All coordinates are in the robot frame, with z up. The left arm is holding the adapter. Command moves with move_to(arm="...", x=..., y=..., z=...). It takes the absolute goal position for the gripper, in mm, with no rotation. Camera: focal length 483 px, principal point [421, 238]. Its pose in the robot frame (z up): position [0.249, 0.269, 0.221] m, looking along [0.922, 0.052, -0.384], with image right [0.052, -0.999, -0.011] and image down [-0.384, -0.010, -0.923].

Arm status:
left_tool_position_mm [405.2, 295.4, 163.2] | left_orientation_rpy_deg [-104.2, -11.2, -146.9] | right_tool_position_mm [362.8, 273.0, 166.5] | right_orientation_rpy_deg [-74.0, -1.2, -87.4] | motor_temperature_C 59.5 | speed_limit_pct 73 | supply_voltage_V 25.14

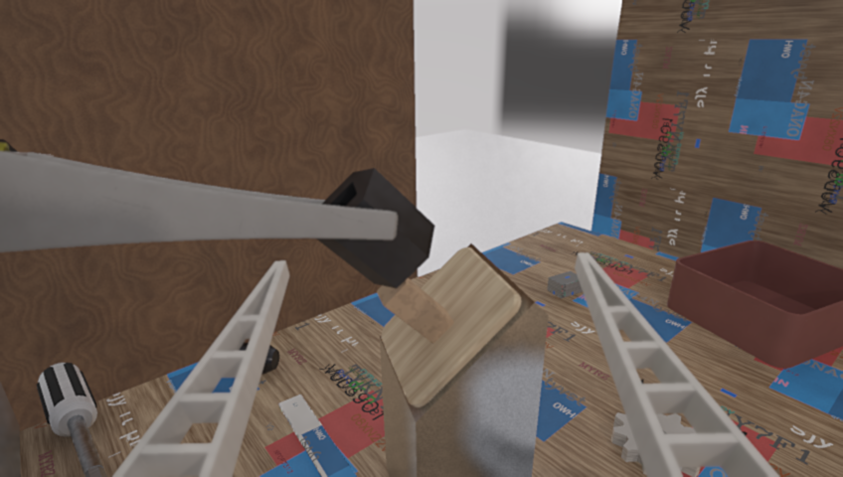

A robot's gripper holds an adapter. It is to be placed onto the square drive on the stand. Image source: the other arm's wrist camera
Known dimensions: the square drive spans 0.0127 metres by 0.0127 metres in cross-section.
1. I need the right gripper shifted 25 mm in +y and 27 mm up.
move_to(arm="right", x=362.8, y=298.0, z=193.5)
